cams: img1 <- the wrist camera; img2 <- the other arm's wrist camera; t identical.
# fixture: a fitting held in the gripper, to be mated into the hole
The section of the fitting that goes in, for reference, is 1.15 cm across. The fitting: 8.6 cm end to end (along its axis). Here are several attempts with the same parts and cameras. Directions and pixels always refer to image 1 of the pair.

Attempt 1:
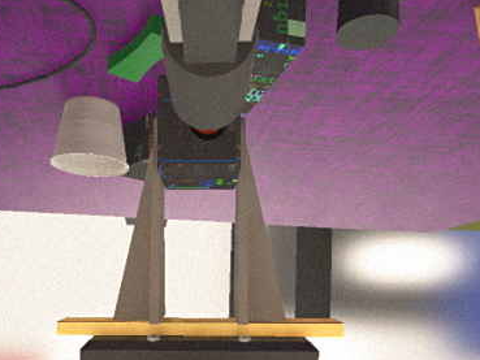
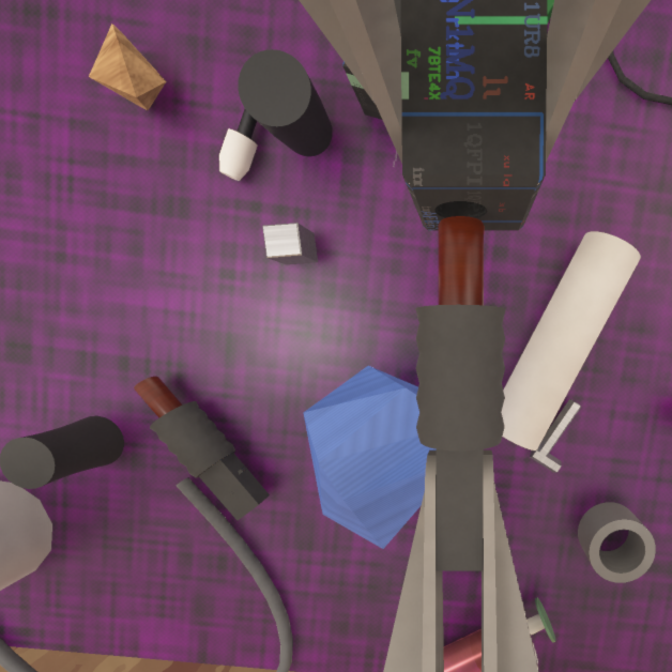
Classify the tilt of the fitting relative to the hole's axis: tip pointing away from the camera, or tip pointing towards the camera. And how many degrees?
0°
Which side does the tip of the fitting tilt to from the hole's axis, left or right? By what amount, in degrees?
0°
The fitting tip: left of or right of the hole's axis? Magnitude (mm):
0 mm

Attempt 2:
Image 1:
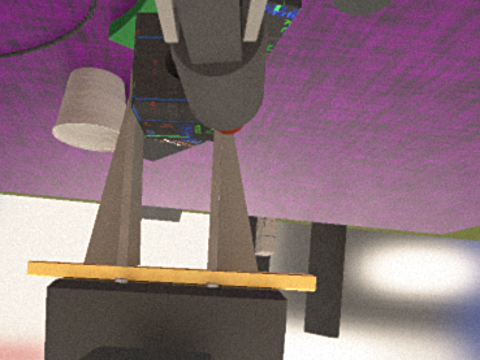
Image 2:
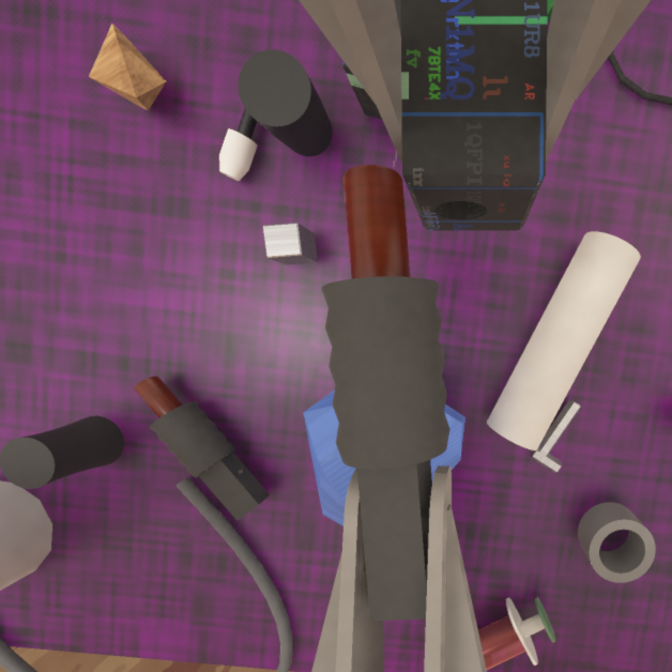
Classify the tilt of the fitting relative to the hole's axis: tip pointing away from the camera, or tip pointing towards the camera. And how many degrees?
Towards, 1°
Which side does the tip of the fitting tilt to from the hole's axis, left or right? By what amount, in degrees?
Right, 4°
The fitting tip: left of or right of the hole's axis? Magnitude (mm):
Right, 14 mm

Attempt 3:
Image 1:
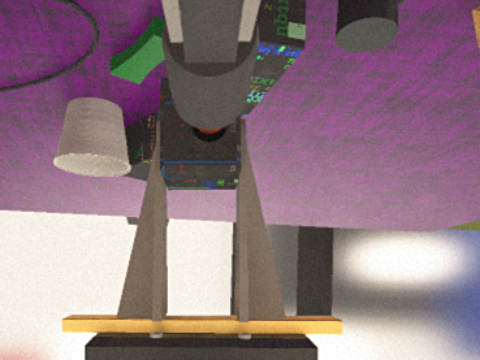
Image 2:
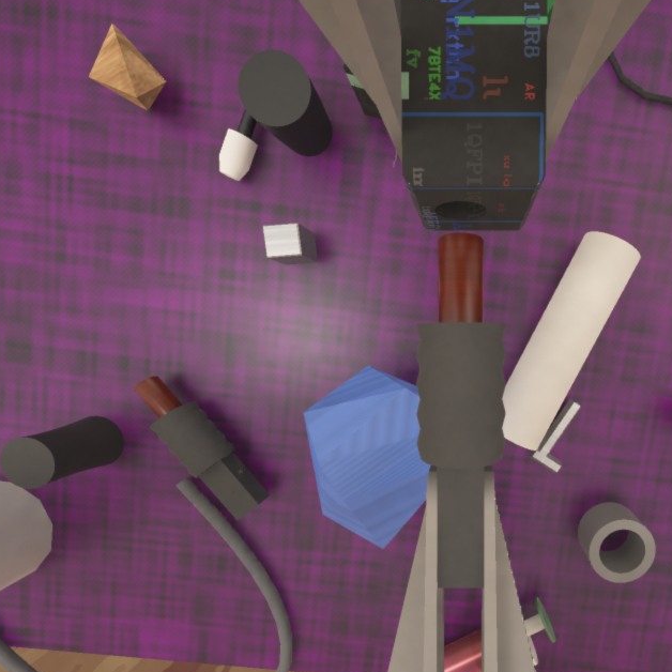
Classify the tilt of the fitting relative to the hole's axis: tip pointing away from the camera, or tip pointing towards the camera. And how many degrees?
0°
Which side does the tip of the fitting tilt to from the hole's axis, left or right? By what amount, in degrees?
0°
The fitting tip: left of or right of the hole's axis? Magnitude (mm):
0 mm
